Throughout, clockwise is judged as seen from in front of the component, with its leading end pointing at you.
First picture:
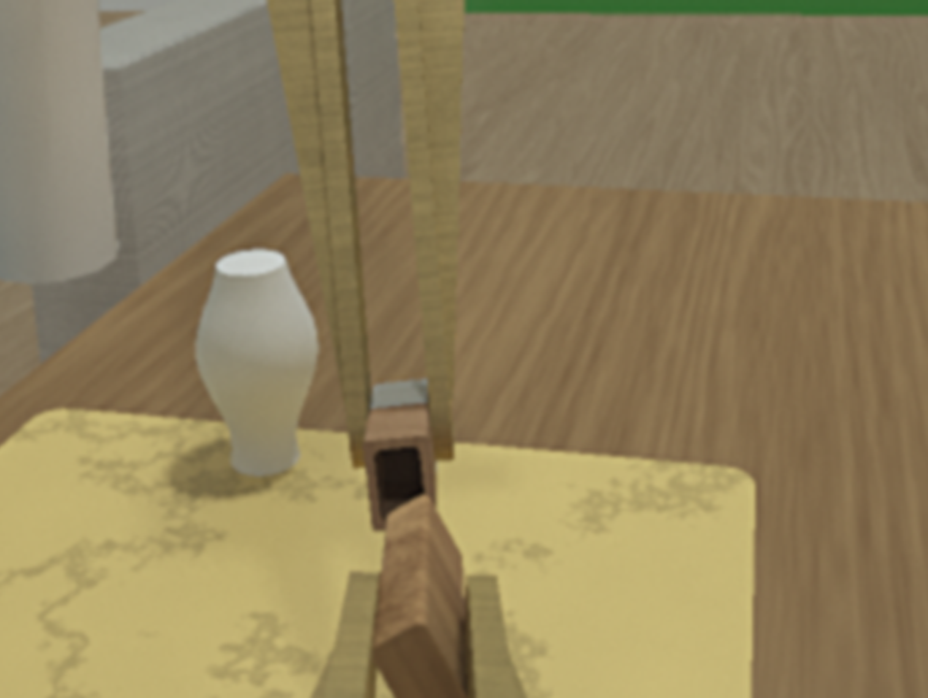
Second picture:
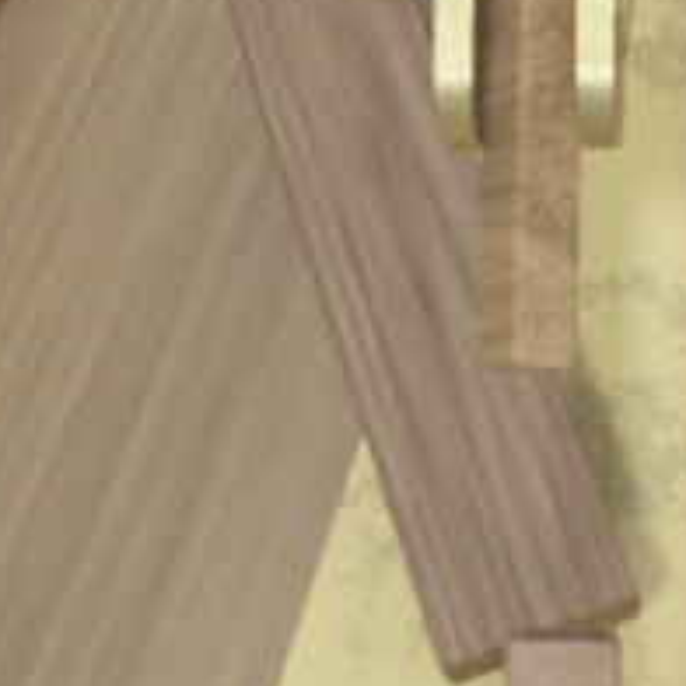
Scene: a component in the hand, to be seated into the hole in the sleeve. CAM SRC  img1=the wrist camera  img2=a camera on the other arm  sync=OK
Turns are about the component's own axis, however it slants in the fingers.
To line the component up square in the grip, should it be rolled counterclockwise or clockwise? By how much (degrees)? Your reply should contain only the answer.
Counterclockwise, 31 degrees

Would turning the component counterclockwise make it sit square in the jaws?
Yes
